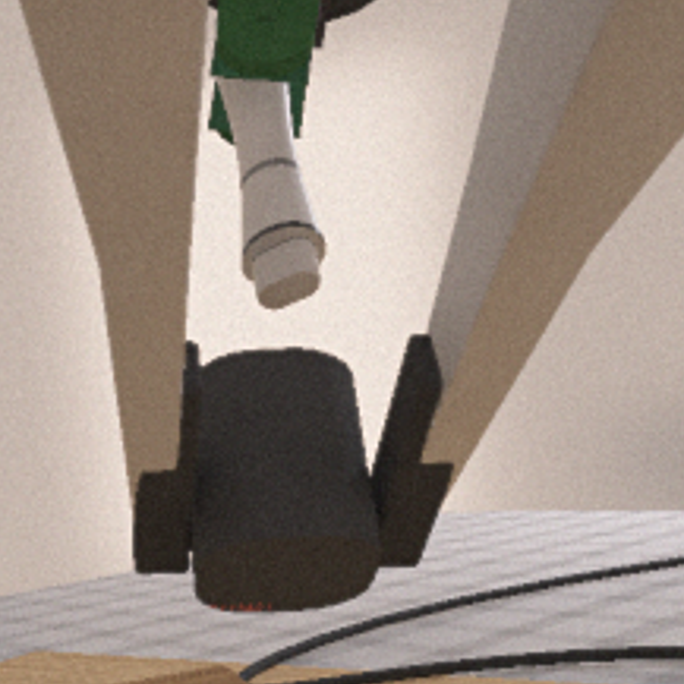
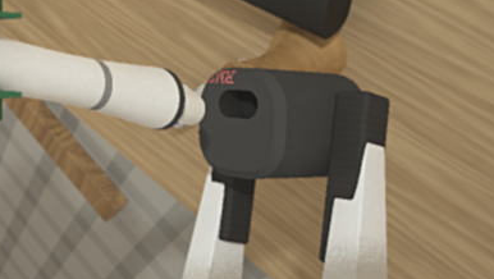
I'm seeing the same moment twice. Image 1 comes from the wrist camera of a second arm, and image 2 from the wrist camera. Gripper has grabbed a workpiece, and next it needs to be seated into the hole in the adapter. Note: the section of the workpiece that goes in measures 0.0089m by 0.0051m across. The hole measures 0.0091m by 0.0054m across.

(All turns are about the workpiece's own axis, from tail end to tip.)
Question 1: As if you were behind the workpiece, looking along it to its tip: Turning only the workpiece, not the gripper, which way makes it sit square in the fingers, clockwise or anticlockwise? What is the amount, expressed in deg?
29 deg anticlockwise
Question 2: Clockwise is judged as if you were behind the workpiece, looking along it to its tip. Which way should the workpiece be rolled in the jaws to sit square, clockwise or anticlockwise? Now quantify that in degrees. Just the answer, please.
29 deg anticlockwise
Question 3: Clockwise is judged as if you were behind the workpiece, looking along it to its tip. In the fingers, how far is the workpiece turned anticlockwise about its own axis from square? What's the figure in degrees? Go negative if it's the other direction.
-29
